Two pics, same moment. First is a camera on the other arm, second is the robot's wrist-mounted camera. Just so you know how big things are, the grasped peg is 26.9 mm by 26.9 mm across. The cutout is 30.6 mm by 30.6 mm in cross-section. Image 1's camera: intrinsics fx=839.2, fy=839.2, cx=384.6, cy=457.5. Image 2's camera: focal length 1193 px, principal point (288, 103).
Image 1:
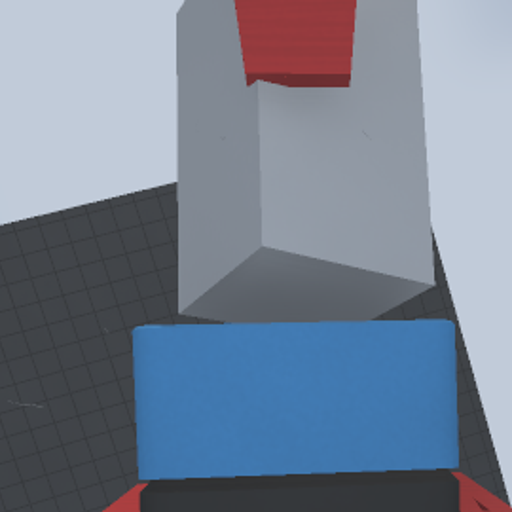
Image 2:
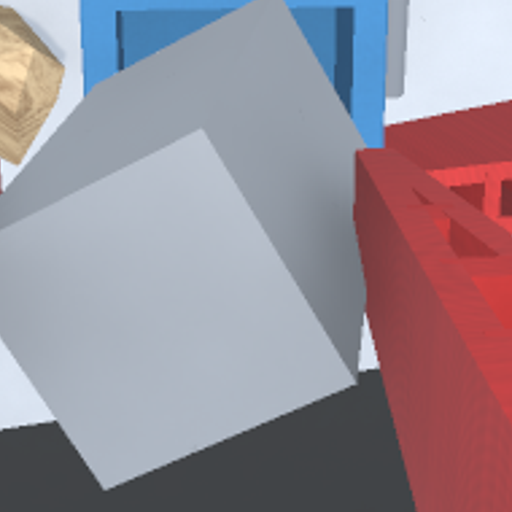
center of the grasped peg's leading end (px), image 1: (303, 300)
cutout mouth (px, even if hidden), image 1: (296, 339)
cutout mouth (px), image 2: (236, 120)
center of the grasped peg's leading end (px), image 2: (237, 127)
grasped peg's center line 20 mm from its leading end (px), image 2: (209, 189)
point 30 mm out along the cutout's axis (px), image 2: (251, 215)
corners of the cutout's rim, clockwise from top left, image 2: (115, 10), (354, 6), (348, 222), (124, 230)
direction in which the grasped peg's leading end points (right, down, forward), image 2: [0.12, -0.32, 0.94]
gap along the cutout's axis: 6 mm
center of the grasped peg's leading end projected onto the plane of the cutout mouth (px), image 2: (235, 112)
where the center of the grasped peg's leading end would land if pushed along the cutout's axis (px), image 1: (305, 339)
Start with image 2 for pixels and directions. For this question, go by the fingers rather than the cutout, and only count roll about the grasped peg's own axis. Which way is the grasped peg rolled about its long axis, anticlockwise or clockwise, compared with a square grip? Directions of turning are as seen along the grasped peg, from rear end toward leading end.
anticlockwise
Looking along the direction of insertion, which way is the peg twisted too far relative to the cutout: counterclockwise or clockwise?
counterclockwise
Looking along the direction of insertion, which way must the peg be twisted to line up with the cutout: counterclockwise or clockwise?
clockwise
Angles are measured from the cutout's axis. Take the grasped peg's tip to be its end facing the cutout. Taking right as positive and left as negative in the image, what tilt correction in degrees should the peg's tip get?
-12°
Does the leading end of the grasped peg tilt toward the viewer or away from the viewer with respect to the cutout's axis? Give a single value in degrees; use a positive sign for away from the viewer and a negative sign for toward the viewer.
2
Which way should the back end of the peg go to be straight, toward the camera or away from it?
Away from the camera, by 2°.
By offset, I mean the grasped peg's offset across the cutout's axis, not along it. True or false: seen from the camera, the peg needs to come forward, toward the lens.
False
